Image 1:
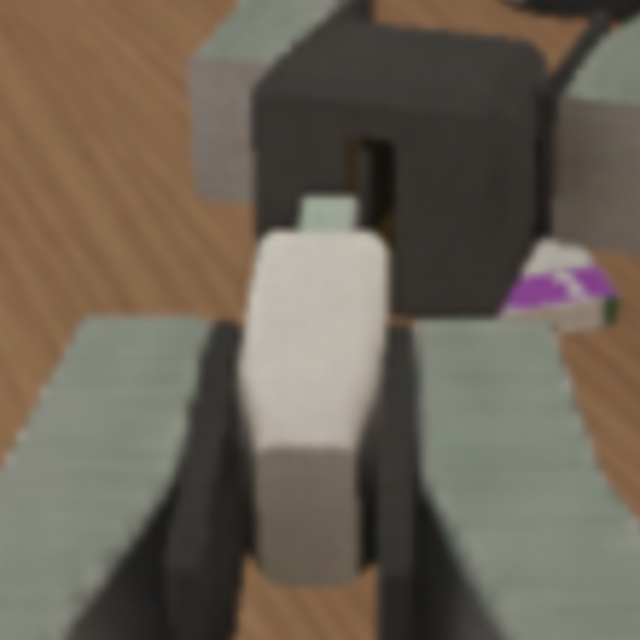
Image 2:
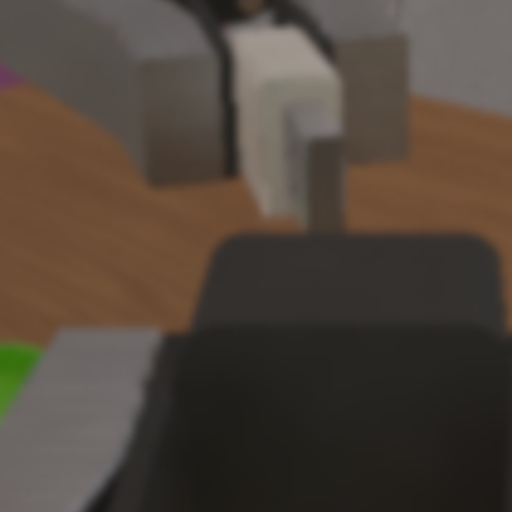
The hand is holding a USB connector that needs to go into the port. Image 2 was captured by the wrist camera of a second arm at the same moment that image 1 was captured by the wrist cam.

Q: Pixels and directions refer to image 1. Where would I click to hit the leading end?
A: x=331, y=259
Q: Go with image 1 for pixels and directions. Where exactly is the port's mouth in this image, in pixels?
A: x=369, y=197
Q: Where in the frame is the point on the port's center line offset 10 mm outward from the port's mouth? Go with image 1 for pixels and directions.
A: x=335, y=237
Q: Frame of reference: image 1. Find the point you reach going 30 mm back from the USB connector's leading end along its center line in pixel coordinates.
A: x=313, y=452
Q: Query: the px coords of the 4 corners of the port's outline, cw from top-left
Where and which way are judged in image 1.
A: x=343, y=134, x=394, y=140, x=394, y=258, x=345, y=251
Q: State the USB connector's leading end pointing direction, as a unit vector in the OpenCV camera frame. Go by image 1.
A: [0.01, -0.44, 0.90]
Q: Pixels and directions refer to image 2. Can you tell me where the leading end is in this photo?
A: x=326, y=186
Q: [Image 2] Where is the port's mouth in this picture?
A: x=360, y=335
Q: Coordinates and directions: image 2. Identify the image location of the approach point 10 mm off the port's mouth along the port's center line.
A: x=364, y=286
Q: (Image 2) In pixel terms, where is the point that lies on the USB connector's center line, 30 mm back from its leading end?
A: x=271, y=101
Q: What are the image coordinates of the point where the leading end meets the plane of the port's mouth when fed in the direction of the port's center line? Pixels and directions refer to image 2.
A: x=309, y=289
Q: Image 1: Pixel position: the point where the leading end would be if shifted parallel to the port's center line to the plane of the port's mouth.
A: x=414, y=157
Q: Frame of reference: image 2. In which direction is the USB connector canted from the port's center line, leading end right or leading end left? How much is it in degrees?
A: Right, 17°
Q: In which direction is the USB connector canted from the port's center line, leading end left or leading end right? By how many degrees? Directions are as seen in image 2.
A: Right, 17°
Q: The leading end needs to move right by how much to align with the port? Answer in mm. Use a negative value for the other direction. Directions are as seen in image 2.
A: 5.3
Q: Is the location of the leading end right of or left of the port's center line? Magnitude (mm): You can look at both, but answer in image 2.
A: Left, 5.3 mm
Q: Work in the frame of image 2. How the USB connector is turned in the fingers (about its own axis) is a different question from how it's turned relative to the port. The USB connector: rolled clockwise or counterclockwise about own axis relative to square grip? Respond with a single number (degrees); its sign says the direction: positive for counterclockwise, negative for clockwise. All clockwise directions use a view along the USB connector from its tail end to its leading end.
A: 0
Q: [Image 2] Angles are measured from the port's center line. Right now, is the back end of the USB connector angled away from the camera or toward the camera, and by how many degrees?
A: Away from the camera, 4 degrees
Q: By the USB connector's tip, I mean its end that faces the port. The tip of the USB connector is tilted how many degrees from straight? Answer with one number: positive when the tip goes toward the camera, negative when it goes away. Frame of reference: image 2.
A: +4°
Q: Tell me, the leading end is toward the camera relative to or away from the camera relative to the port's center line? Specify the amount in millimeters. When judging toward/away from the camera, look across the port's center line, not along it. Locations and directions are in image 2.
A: Toward, 4.2 mm
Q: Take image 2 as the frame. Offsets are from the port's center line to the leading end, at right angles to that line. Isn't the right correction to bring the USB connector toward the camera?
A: No
